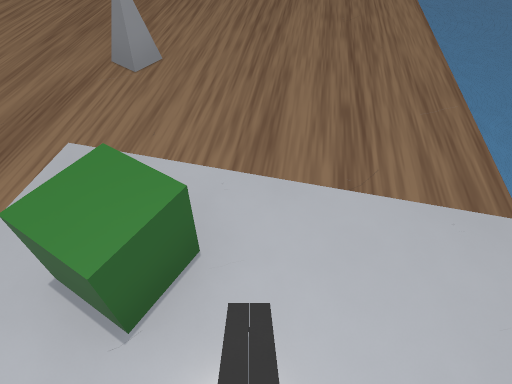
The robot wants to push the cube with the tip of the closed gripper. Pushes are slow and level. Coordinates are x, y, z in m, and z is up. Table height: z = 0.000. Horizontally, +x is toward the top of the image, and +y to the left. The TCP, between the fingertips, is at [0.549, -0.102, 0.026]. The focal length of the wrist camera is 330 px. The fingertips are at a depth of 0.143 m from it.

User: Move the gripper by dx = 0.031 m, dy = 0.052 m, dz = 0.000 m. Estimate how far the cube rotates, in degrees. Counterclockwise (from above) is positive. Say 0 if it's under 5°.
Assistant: 0
